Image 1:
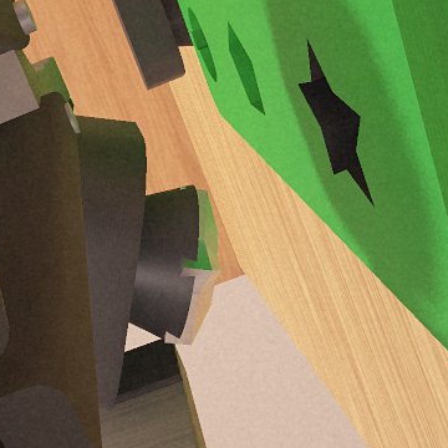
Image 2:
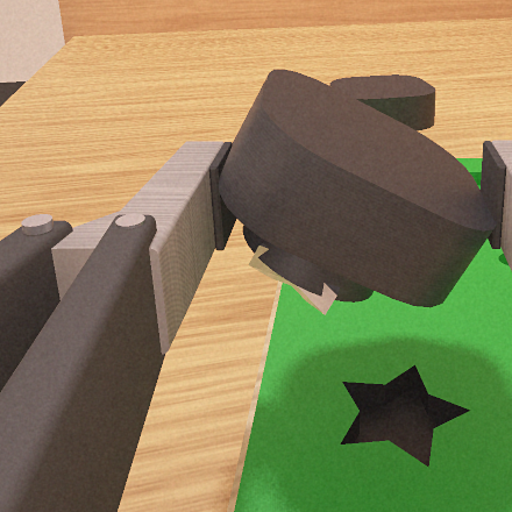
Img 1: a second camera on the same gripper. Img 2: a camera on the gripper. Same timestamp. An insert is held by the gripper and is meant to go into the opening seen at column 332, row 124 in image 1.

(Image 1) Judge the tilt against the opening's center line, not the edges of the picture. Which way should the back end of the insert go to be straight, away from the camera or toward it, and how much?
Away from the camera, 12.4 degrees.

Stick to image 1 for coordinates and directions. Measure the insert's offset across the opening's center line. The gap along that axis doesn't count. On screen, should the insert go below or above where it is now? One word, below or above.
above

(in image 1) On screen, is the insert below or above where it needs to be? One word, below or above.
below

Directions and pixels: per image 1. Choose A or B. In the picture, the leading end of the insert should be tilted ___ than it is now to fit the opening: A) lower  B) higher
B

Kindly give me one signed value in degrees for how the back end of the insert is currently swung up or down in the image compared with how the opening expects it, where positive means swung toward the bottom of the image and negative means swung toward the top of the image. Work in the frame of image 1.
-26.6°

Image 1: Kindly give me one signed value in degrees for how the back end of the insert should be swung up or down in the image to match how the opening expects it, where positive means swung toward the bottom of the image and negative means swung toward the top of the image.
+26.6°

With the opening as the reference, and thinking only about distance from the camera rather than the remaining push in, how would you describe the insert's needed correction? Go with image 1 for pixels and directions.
Closer to the camera

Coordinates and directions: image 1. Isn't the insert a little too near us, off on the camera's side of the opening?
No
